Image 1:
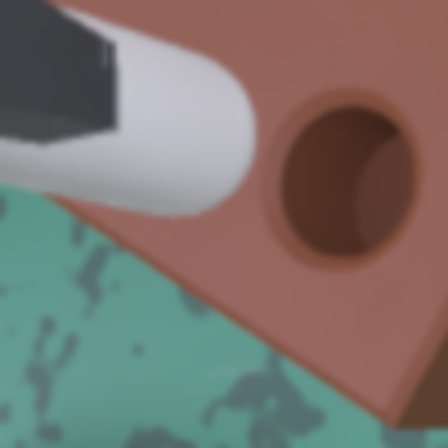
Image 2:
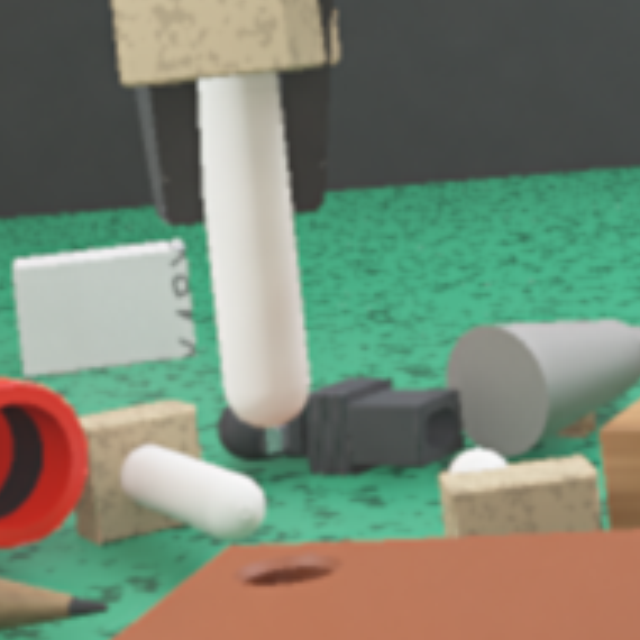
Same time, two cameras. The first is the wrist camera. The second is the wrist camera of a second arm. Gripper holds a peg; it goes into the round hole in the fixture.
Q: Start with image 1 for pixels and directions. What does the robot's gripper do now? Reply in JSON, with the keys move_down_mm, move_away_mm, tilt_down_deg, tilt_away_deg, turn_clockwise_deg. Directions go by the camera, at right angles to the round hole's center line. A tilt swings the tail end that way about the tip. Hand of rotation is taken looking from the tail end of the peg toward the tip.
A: {"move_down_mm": 0.1, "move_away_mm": 0.1, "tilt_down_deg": 0, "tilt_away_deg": 0, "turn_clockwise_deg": 0}
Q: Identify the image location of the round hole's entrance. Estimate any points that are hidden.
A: (339, 180)
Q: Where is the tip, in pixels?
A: (216, 145)
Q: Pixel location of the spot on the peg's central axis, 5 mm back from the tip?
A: (173, 134)
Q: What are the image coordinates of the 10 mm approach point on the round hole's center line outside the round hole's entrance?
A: (269, 161)
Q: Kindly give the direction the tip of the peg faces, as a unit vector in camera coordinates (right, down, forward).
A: [0.53, -0.04, 0.85]
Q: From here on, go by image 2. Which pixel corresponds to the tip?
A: (271, 425)
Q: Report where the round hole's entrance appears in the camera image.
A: (288, 569)
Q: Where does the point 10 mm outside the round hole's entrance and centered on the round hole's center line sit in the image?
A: (279, 485)
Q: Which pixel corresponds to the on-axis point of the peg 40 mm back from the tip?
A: (235, 85)
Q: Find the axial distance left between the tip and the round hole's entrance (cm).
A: 1.7 cm
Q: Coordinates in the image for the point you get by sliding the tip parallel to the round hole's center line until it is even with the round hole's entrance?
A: (287, 570)
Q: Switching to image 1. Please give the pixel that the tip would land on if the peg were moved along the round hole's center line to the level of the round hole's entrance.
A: (340, 179)
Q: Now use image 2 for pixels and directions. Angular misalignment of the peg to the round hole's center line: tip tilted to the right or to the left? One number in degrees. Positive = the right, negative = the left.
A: 0
